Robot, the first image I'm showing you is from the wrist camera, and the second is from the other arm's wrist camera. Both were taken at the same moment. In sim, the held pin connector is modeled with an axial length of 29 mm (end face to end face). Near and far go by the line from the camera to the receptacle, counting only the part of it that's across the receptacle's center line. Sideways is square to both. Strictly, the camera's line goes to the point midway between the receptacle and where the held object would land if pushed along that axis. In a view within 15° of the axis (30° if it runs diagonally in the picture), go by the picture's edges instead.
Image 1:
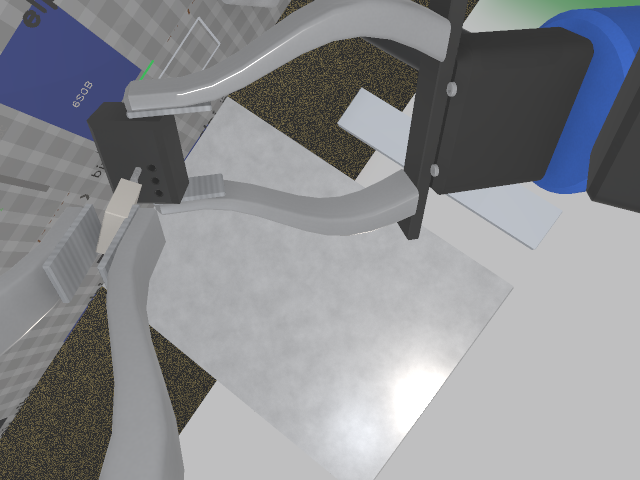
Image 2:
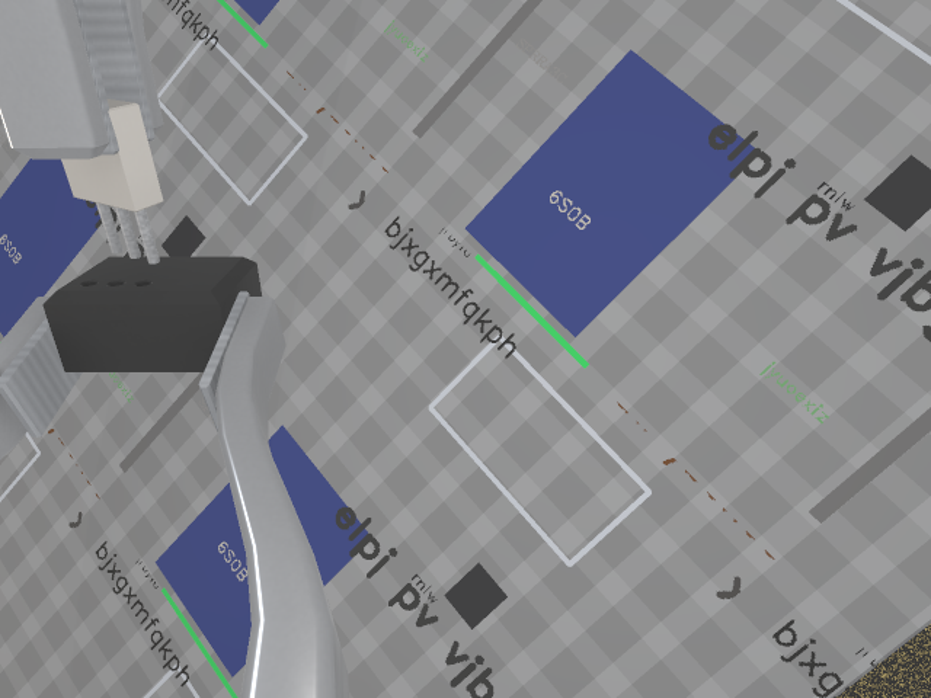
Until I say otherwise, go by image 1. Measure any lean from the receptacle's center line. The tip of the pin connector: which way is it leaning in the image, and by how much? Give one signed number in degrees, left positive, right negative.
4°
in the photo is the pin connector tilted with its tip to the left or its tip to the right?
left
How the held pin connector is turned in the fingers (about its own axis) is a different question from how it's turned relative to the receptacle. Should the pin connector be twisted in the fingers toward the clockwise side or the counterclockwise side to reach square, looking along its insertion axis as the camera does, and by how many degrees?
the counterclockwise side, 26 degrees
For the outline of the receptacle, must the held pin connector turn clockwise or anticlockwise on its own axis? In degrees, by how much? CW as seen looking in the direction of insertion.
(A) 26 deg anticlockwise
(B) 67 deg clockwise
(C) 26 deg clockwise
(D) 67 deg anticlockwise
A
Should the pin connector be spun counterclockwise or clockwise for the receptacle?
Counterclockwise
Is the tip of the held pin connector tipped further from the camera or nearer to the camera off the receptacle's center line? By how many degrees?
4 deg further
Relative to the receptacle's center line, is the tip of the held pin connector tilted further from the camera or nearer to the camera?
Further
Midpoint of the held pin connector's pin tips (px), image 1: (135,181)
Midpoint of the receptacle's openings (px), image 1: (155,181)
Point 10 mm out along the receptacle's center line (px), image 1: (145,198)
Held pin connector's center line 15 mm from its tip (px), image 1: (123,207)
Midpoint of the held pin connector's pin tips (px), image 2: (135,256)
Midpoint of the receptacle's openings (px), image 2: (116,283)
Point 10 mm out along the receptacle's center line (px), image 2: (102,231)
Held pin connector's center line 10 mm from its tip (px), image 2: (120,207)
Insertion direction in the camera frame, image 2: [0.00, 0.89, 0.46]
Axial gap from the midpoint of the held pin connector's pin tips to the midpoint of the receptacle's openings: 3 mm
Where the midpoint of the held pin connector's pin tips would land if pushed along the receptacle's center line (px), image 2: (139,273)
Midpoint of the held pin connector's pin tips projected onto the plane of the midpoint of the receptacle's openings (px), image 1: (138,175)
